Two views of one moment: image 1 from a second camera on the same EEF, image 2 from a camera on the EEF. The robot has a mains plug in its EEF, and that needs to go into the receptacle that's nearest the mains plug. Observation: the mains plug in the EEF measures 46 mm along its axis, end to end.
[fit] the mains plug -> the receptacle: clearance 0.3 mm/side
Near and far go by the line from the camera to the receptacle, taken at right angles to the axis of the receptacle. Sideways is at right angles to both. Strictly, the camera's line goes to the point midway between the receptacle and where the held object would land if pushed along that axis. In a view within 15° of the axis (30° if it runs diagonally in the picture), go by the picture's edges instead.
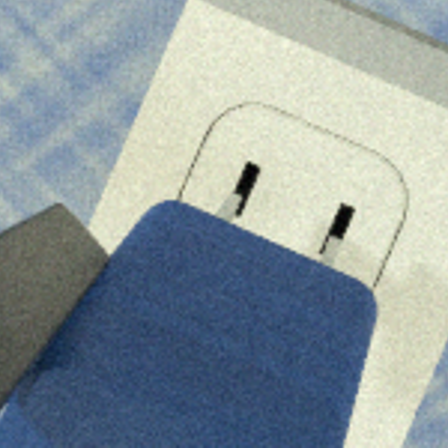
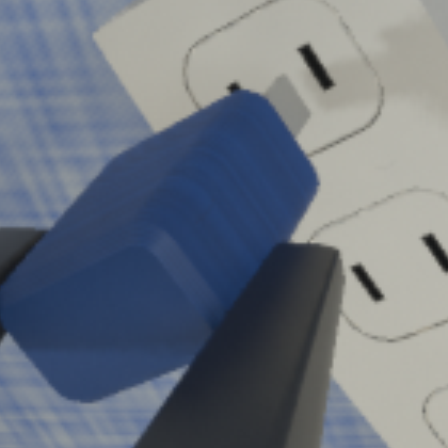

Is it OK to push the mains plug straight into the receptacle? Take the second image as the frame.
Yes. It's lined up and straight, so guide it straight in.
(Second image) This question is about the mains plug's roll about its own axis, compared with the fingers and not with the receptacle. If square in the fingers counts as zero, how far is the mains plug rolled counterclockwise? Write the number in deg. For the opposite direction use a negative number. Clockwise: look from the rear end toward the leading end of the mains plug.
26
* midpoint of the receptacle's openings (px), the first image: [290, 210]
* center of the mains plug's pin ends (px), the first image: [276, 240]
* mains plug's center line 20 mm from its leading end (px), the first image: [233, 325]
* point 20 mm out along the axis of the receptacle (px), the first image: [254, 284]
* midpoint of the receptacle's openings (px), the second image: [279, 86]
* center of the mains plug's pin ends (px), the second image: [257, 114]
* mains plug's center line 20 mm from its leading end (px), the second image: [198, 193]
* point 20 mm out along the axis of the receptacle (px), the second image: [225, 155]
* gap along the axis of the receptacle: 9 mm
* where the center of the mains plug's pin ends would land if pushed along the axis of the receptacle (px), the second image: [279, 86]
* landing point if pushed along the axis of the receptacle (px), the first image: [290, 210]
